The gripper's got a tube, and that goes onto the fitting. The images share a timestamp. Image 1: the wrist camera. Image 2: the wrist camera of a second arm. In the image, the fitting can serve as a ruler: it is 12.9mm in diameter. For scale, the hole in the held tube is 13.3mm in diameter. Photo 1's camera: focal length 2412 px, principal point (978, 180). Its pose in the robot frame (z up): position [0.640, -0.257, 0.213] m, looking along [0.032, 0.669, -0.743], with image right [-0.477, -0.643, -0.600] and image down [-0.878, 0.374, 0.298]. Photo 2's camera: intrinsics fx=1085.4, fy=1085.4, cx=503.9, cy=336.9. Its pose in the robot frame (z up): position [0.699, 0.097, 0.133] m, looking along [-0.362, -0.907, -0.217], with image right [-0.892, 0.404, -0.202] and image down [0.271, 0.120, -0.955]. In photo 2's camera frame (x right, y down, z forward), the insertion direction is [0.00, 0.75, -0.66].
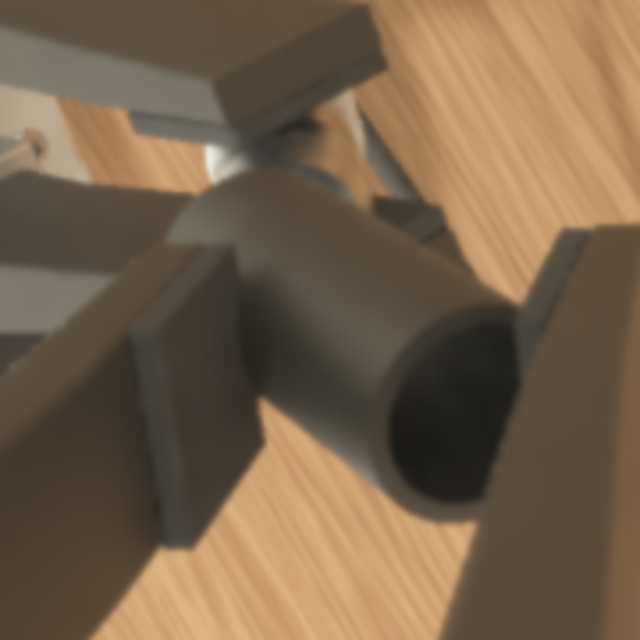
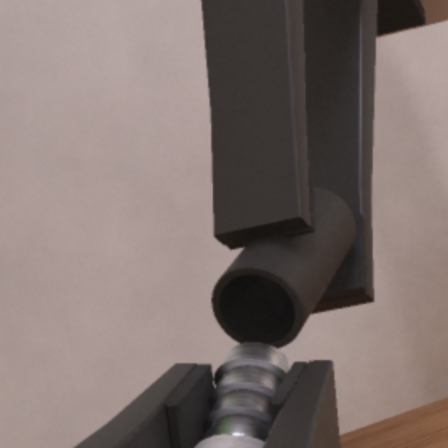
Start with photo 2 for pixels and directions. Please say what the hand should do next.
Tilt the tube's tail end 12° left and 17° closer to the camera, pivoting on its leading end. Move the tube 1.9 mm right and 3.1 mm farther from the camera. Then slide it straight on.
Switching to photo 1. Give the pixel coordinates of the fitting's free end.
(297, 221)
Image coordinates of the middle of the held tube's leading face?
(256, 262)
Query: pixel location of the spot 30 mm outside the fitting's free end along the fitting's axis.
(318, 355)
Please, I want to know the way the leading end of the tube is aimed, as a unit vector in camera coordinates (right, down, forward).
[-0.63, -0.26, 0.73]
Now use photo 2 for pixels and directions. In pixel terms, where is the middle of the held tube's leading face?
(257, 309)
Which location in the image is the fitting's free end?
(258, 361)
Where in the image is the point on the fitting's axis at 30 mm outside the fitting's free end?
(283, 236)
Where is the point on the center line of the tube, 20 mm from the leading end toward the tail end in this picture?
(291, 260)
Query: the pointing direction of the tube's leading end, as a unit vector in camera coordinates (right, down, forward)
[-0.12, 0.48, -0.87]
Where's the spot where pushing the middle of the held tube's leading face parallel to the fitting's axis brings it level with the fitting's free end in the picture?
(249, 348)
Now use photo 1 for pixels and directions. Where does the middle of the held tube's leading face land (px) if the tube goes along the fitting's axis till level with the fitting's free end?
(252, 228)
